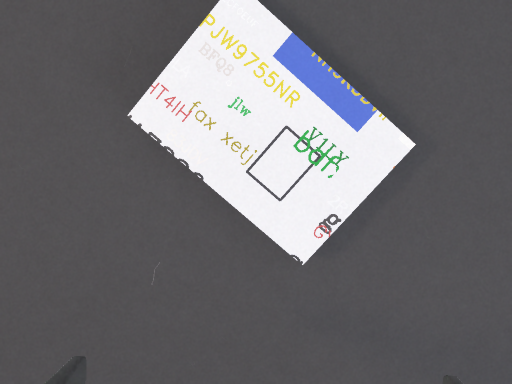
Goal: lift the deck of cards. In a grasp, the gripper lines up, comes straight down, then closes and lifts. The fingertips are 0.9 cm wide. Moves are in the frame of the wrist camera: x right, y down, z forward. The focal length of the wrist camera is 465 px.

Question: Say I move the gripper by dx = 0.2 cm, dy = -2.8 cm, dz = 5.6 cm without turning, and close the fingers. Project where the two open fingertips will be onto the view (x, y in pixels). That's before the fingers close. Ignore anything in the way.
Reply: (144, 243) and (389, 254)

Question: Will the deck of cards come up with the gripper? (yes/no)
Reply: no
